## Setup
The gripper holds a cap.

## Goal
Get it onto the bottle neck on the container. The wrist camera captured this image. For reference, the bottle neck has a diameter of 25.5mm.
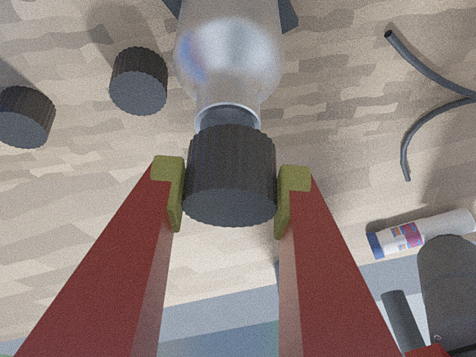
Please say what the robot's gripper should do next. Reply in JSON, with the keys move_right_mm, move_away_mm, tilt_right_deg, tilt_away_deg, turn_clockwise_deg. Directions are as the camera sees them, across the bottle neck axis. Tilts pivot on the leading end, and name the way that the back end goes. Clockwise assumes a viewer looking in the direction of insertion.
{"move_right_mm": -2.0, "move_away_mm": 0.3, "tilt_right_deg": 2, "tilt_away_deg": -4, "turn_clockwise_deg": 0}
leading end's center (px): [232, 151]
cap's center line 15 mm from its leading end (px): [230, 187]
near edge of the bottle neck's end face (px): [227, 104]
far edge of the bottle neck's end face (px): [227, 148]
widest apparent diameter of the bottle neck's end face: 64 px
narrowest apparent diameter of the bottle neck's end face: 44 px
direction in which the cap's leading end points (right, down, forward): [0.03, -0.87, 0.49]
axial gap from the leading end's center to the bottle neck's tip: 11 mm
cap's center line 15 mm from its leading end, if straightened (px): [231, 186]
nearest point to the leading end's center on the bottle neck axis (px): [226, 151]
